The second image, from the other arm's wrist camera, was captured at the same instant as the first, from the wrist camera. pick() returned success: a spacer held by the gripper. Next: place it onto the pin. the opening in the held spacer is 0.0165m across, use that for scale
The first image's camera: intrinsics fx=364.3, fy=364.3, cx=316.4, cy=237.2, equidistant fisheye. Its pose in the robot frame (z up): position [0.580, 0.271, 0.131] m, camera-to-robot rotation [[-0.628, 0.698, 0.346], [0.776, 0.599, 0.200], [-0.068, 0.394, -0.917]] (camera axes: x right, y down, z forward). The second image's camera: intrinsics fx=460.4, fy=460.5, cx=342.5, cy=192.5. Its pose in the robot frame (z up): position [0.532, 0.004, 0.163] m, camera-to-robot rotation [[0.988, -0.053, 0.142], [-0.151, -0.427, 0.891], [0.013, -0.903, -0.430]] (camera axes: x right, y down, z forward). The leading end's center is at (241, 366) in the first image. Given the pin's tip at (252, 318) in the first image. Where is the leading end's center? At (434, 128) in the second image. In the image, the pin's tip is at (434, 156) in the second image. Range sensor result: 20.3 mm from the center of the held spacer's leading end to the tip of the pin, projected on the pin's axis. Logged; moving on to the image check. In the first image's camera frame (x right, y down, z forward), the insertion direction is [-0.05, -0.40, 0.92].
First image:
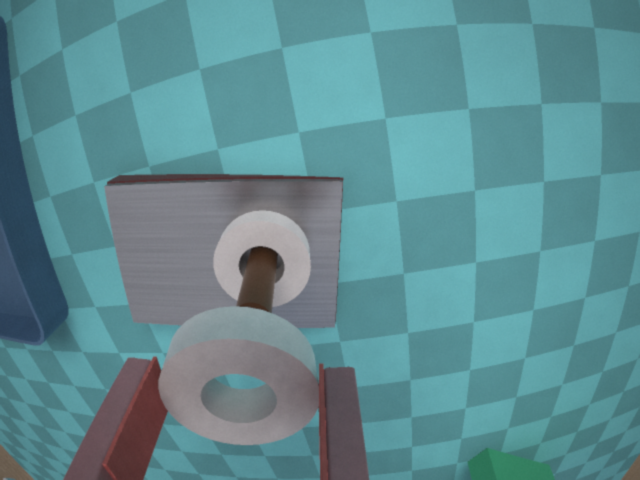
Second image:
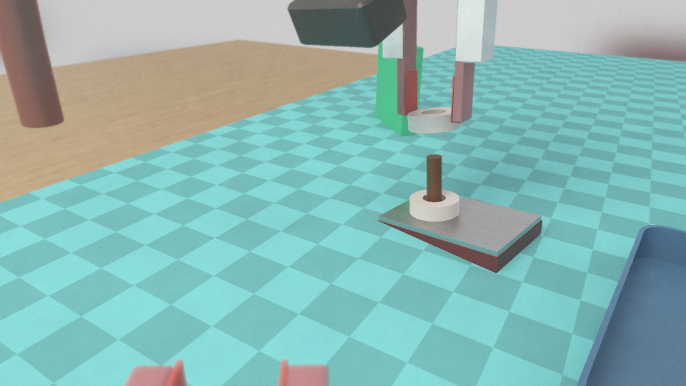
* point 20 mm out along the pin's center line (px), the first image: (244, 366)
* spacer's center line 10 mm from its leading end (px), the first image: (238, 397)
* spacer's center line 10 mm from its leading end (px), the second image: (433, 113)
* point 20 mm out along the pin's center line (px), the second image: (434, 128)
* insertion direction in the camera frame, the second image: [0.07, 0.93, 0.36]
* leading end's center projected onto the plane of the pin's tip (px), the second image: (434, 156)
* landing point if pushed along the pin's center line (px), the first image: (249, 316)
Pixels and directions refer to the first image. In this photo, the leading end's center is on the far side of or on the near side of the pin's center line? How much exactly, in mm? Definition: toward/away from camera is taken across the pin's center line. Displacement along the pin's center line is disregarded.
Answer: 0.3 mm to the near side
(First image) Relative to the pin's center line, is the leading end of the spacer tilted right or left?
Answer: left
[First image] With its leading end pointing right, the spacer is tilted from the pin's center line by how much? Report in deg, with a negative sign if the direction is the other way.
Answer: -3
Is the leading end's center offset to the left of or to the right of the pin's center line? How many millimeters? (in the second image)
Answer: 0.3 mm right
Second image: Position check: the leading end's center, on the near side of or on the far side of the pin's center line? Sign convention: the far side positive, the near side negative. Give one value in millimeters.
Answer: -0.7
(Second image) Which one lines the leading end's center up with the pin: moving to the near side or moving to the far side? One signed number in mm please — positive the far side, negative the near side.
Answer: +0.7
